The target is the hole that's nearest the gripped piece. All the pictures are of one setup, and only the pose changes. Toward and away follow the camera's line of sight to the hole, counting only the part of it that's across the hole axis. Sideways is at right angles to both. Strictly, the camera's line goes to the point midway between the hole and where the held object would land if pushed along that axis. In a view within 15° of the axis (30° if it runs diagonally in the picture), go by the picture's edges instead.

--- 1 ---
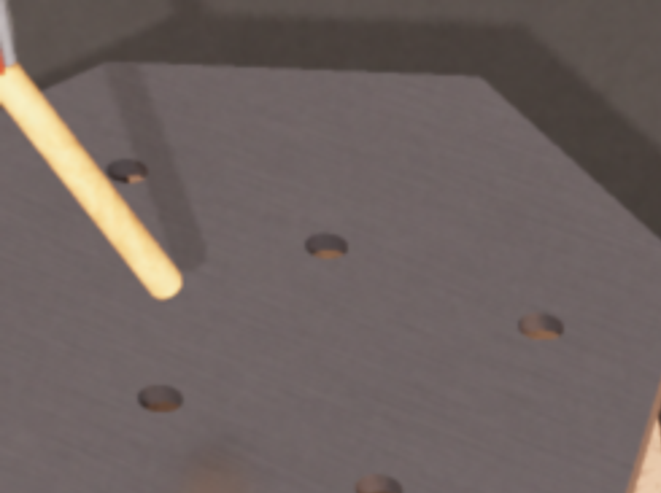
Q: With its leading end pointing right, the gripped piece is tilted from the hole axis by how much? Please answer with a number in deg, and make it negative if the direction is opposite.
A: +18
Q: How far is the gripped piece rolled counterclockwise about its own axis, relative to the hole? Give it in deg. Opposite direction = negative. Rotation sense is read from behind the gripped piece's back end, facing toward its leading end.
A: -26
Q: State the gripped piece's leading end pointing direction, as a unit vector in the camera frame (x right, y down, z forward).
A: [0.38, 0.64, 0.67]
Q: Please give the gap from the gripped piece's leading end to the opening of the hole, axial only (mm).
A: 19.4 mm

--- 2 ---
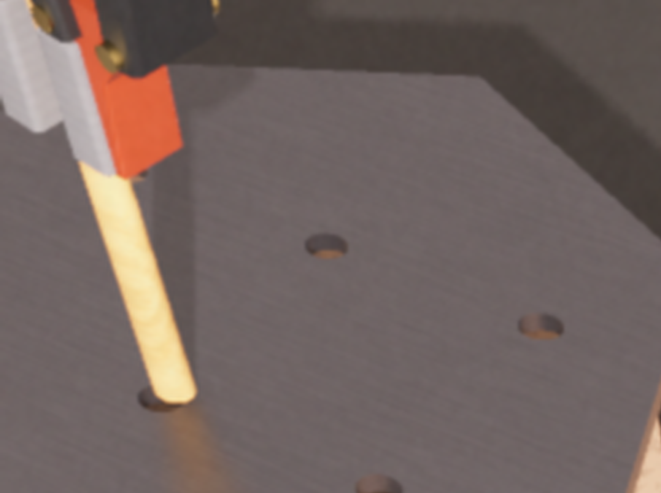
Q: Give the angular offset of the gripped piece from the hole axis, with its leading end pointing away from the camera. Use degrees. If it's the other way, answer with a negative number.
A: +3
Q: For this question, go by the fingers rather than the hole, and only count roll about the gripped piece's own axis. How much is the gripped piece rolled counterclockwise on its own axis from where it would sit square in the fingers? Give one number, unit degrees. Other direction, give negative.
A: +9
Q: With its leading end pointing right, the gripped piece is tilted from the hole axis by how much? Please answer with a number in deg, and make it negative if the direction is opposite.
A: +1
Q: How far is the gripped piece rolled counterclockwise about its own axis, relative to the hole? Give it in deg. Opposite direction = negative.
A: -2
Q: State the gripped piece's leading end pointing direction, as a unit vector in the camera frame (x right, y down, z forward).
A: [0.07, 0.68, 0.73]
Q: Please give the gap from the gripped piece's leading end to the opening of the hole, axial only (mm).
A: 0.8 mm

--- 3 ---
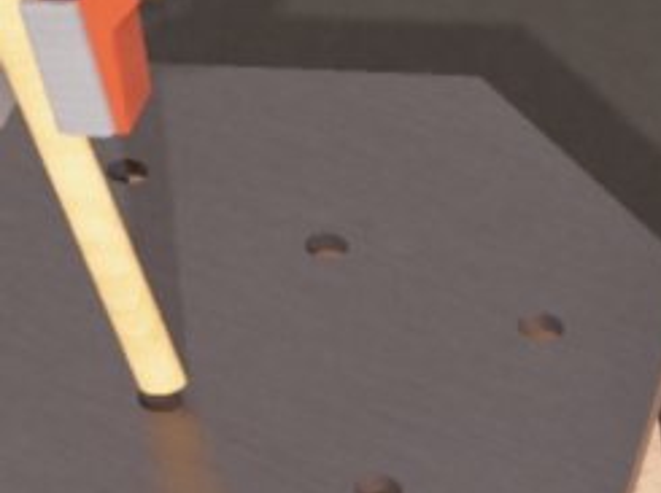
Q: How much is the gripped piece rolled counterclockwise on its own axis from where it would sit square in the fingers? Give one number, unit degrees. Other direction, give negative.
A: 0
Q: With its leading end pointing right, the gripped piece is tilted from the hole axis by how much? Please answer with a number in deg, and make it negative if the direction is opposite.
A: +4
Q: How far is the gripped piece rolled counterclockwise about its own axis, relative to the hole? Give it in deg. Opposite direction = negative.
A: +23
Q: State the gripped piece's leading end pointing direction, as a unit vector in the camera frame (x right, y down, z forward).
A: [0.15, 0.71, 0.69]
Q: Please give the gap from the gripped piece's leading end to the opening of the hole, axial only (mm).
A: 2.3 mm

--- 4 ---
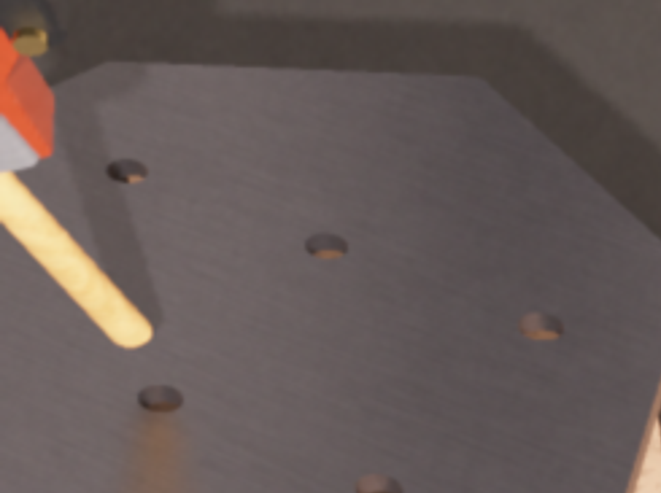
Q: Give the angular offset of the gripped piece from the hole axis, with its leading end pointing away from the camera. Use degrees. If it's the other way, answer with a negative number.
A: +14
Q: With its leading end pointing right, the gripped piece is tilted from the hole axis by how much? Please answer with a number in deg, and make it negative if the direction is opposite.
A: +16
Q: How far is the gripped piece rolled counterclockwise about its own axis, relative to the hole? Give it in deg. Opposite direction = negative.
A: +8
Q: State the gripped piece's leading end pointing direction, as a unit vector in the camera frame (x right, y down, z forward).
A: [0.24, 0.44, 0.86]
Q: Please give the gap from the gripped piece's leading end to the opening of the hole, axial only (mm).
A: 8.6 mm

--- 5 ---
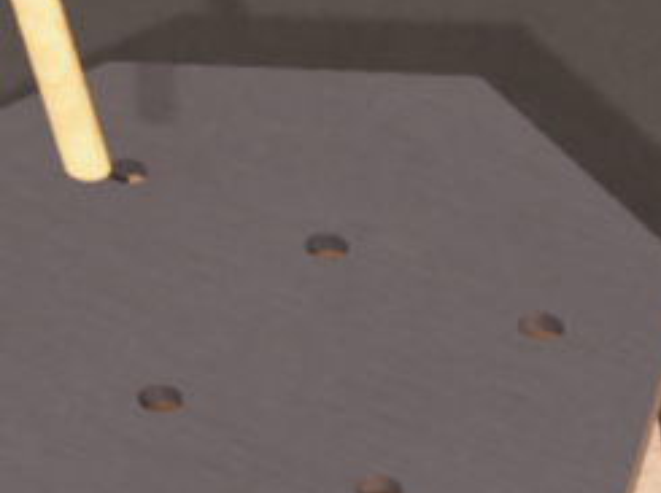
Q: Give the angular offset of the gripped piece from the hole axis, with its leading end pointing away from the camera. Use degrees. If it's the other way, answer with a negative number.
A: 0
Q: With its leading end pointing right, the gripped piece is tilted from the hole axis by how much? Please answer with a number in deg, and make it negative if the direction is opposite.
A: 0
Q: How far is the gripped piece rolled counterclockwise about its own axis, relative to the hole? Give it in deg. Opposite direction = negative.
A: 0
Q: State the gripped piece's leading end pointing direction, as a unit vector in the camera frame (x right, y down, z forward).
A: [0.08, 0.72, 0.69]
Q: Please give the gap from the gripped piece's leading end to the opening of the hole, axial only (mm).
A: 47.6 mm

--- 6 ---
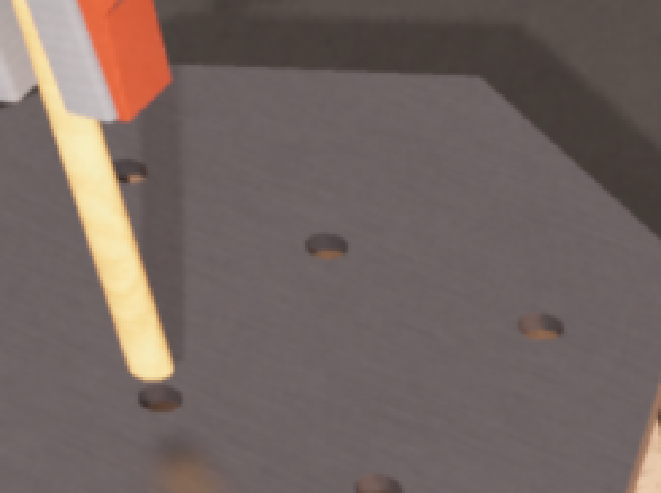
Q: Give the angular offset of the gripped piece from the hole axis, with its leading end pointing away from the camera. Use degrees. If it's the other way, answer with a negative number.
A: 0
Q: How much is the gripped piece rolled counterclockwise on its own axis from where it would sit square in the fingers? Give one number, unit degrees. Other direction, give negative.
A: 0
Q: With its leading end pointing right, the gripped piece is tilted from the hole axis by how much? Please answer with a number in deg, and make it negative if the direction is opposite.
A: 0
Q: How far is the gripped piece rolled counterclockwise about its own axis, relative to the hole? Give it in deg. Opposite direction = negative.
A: +6
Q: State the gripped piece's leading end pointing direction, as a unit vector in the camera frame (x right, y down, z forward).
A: [0.08, 0.72, 0.69]
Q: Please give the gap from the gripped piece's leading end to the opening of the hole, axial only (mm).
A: 9.1 mm

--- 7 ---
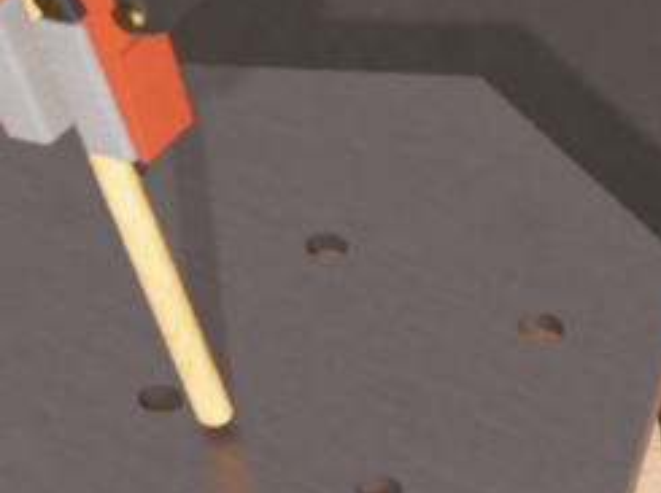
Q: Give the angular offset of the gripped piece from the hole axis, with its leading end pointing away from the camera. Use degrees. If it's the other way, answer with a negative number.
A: -5
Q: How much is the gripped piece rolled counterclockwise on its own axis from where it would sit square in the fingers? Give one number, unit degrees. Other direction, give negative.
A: -28
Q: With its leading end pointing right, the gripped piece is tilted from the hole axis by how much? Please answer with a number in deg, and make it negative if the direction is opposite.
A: +5
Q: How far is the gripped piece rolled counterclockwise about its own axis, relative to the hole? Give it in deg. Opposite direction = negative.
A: -26
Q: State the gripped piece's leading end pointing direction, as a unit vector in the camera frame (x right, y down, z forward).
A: [0.18, 0.74, 0.65]
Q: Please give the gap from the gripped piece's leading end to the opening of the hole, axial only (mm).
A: 1.9 mm

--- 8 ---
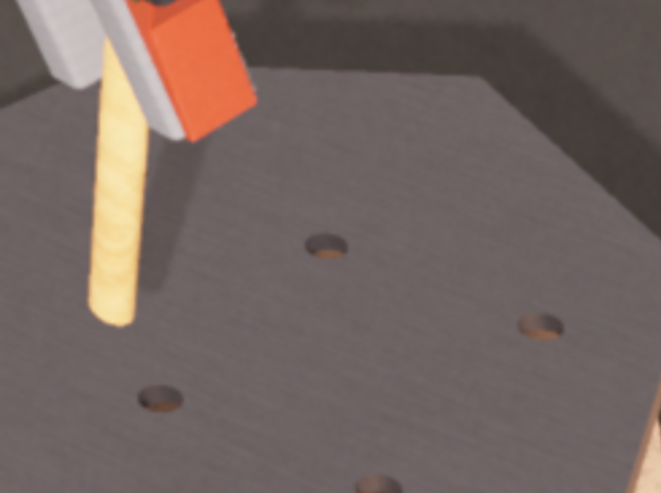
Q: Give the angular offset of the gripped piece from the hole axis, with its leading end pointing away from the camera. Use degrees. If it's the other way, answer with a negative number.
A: +17
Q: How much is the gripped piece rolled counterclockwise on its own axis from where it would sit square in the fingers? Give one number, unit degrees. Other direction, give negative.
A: +17
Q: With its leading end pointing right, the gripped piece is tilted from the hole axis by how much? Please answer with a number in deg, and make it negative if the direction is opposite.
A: -12
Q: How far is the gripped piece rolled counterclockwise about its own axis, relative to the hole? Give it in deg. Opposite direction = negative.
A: -2
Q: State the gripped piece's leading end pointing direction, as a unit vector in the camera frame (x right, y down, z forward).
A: [-0.23, 0.55, 0.80]
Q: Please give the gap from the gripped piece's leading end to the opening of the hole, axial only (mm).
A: 22.8 mm
